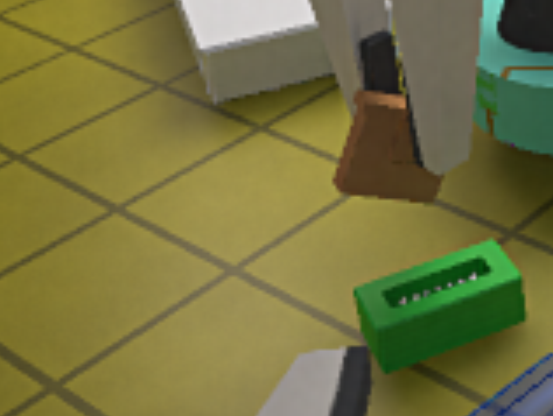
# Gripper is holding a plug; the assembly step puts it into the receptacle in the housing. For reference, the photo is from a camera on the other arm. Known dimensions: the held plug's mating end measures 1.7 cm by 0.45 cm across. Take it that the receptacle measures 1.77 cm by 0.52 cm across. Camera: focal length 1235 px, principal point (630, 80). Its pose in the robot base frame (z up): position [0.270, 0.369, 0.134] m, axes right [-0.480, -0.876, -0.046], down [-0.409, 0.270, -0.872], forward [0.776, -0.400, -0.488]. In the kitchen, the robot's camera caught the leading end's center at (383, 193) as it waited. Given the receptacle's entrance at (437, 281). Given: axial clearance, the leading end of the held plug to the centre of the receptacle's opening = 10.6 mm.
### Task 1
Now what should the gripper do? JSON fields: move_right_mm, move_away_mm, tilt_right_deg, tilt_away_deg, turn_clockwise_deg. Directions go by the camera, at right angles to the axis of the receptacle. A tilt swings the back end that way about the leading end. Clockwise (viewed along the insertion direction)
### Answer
{"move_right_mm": 6.3, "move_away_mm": -12.2, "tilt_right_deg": -26, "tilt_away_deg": -8, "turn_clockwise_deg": -1}

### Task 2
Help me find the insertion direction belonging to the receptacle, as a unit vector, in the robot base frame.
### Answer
[0.00, 0.00, -1.00]

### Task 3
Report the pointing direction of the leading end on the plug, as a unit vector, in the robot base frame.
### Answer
[0.00, 0.45, -0.89]

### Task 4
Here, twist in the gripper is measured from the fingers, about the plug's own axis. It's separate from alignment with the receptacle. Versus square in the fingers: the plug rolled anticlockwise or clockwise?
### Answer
clockwise

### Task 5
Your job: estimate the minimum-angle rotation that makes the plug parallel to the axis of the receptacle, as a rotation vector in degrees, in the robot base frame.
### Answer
[-27, 0, 0]

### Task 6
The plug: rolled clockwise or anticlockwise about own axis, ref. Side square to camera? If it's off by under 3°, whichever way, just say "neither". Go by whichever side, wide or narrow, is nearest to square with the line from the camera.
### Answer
anticlockwise
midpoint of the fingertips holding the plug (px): (411, 150)
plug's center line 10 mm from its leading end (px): (402, 140)
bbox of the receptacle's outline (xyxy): [380, 255, 493, 309]
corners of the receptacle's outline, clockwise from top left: (380, 291), (481, 255), (493, 272), (390, 309)
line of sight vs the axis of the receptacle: 53°
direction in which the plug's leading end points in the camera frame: [-0.35, 0.90, 0.25]
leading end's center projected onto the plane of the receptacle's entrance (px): (392, 245)
